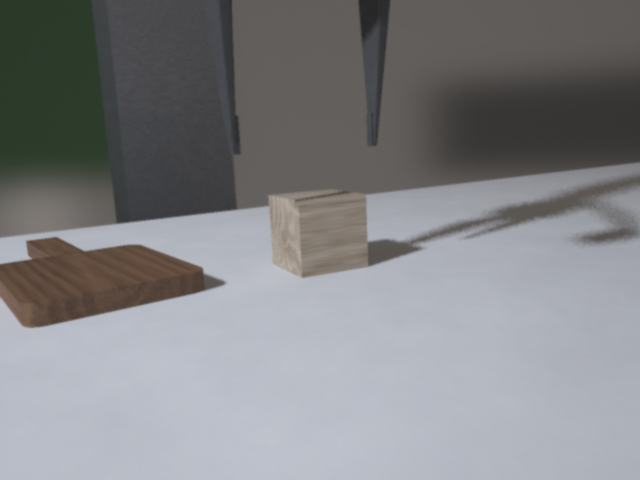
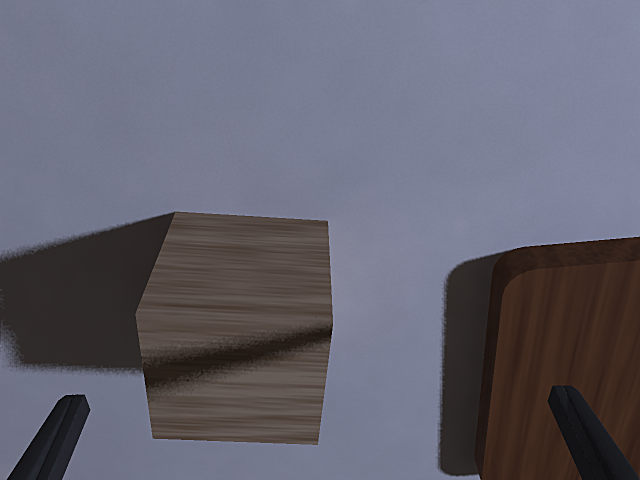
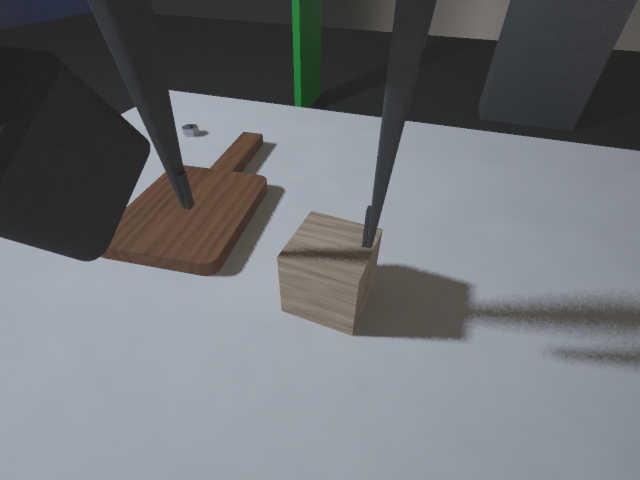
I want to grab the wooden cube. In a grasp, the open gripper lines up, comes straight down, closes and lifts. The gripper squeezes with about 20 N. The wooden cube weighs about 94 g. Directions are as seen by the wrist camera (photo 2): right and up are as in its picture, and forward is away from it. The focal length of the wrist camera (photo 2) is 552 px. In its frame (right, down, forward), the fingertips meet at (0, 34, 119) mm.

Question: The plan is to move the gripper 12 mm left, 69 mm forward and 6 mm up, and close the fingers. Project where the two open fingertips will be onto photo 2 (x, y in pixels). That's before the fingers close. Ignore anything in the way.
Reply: (137, 324) and (429, 319)

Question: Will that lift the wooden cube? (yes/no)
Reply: yes

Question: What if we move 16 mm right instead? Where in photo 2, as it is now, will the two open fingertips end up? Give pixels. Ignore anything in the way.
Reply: (162, 401) and (622, 392)

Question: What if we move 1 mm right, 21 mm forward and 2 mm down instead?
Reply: (128, 385) and (519, 378)

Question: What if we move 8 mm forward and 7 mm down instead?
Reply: (102, 420) and (534, 412)

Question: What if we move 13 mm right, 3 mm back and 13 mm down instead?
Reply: (144, 468) and (616, 458)

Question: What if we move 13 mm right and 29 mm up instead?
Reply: (148, 264) and (608, 257)

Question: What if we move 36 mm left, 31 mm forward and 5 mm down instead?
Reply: (5, 384) and (370, 377)

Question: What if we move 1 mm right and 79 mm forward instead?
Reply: (184, 336) and (460, 331)
